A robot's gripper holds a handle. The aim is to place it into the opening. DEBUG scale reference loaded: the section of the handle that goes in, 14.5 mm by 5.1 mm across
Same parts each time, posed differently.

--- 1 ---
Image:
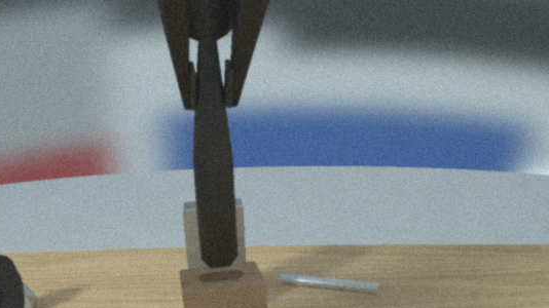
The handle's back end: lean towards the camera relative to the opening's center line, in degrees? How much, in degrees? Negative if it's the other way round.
0

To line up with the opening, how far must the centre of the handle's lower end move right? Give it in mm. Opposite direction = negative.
0.0
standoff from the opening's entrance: 4.3 mm

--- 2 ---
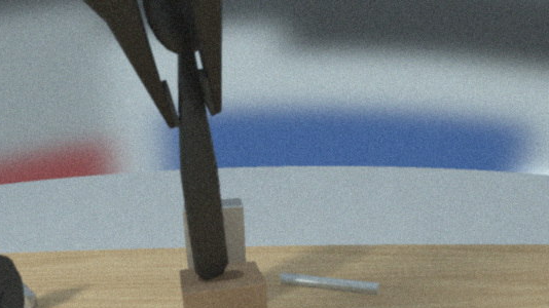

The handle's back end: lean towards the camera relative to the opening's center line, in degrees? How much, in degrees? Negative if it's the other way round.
+1

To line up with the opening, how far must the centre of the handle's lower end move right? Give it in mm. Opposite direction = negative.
+3.0
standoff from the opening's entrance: 0.4 mm

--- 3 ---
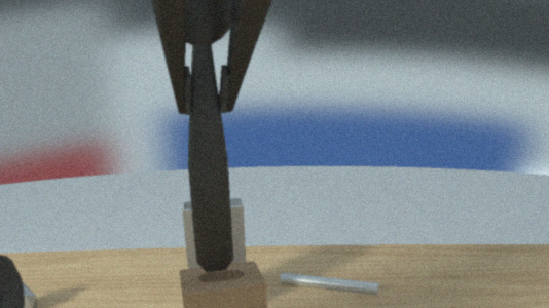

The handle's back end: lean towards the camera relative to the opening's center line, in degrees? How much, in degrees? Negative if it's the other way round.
0

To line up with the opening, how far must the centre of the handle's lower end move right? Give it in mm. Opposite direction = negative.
+1.7
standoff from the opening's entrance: 3.1 mm

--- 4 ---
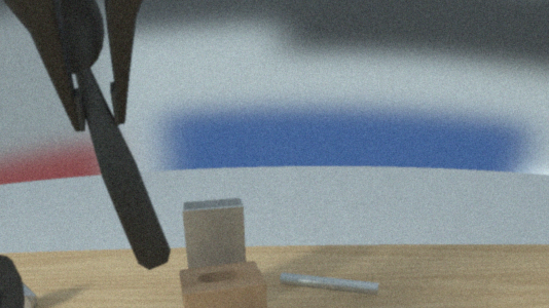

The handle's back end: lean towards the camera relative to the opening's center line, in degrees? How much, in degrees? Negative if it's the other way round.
-7

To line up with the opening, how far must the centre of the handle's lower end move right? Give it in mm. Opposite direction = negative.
+24.5
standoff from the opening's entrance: 2.7 mm

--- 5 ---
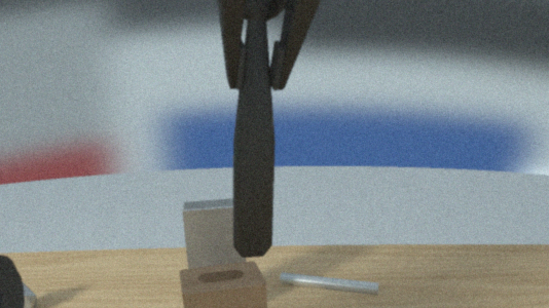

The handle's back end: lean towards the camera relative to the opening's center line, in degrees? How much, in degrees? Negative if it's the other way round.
-1

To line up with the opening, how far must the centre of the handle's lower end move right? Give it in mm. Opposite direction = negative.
-12.4
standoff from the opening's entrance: 10.4 mm

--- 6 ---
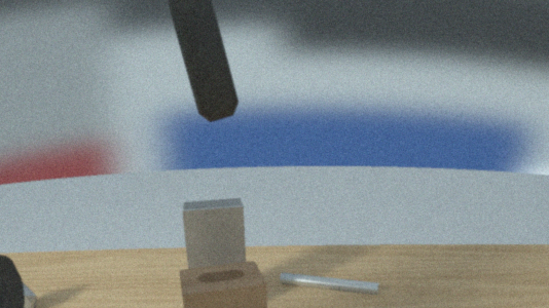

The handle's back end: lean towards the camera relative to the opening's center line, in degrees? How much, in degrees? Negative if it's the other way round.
+1

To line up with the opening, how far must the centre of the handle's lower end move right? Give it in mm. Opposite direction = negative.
-3.7
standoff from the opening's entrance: 60.4 mm

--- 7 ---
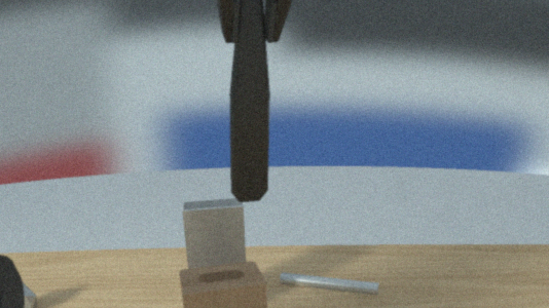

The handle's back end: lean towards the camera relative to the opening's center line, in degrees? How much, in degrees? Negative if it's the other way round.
+8

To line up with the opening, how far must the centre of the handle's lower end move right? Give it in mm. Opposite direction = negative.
-12.7
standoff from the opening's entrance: 27.2 mm

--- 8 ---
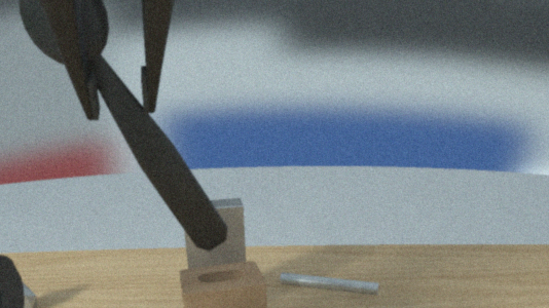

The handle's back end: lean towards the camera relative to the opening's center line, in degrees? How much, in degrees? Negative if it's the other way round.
+5

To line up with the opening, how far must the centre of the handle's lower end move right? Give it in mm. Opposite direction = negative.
+0.5
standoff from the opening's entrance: 11.5 mm
